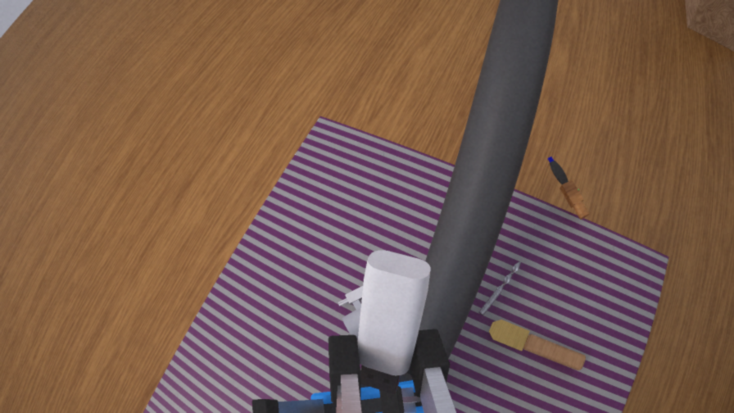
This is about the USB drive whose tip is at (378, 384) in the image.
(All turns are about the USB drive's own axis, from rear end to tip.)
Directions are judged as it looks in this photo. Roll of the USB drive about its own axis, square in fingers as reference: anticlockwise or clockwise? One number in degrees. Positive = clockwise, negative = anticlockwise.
24.9
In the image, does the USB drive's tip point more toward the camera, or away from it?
away
